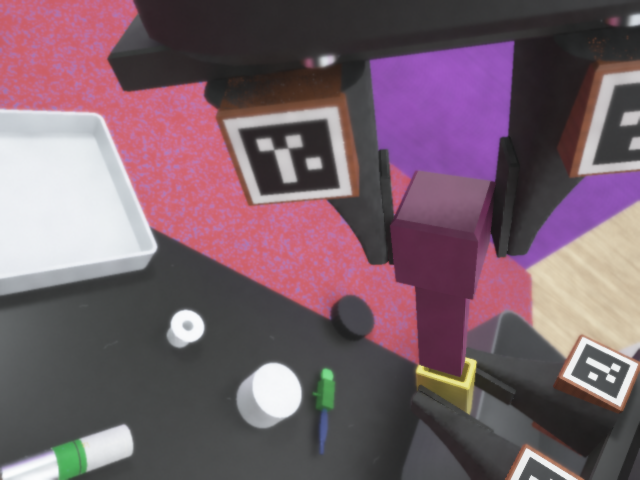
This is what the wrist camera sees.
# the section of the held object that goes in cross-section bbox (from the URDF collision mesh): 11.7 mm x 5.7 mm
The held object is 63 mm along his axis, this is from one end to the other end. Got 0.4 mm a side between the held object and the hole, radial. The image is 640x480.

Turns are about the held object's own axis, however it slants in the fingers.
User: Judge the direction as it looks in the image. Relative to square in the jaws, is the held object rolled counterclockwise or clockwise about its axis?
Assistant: clockwise
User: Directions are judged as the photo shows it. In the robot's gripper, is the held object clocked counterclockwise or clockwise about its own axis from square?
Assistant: clockwise
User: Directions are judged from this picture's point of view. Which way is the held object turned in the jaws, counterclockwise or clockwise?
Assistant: clockwise
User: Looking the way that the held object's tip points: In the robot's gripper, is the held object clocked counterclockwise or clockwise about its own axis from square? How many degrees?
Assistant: 21° clockwise
